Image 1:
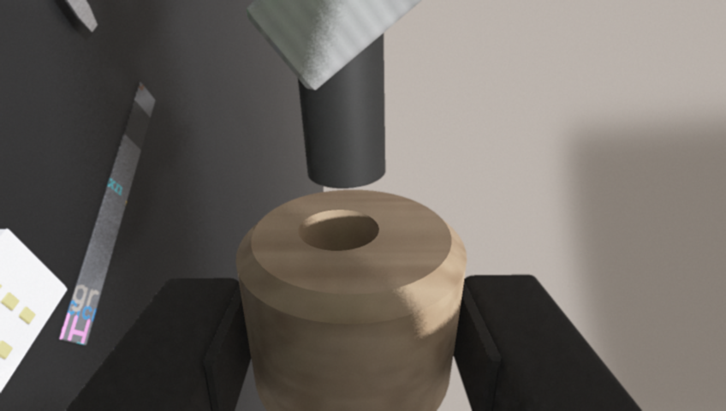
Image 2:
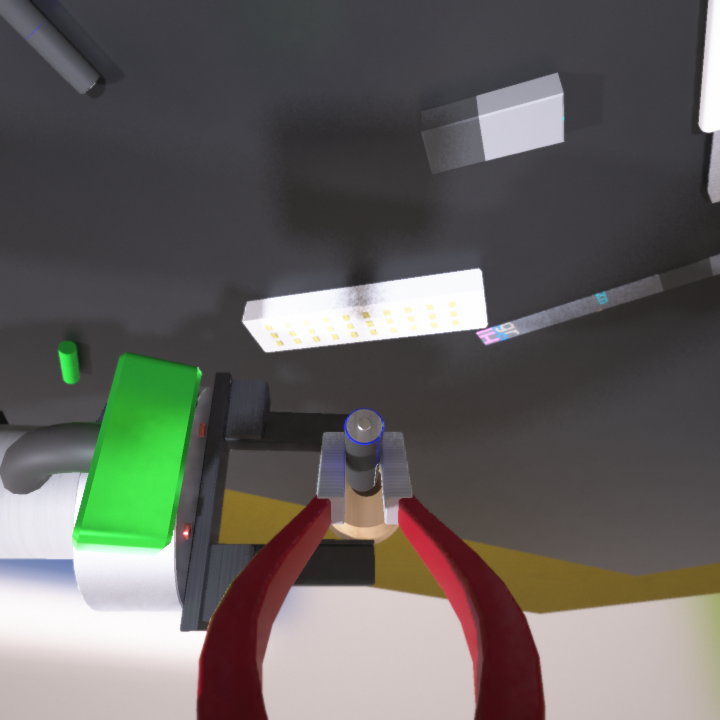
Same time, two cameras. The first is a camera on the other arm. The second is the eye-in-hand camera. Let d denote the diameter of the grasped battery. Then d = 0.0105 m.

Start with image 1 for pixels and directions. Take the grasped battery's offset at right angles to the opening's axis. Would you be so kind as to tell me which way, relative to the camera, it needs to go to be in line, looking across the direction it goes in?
Away from the camera
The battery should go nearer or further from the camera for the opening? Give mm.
Further, 2 mm.
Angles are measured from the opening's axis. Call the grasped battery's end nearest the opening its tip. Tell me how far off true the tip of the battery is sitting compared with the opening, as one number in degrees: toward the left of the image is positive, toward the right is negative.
-2°
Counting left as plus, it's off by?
-1 mm
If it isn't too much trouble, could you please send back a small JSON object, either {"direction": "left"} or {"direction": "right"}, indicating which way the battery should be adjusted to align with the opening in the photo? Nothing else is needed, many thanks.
{"direction": "left"}
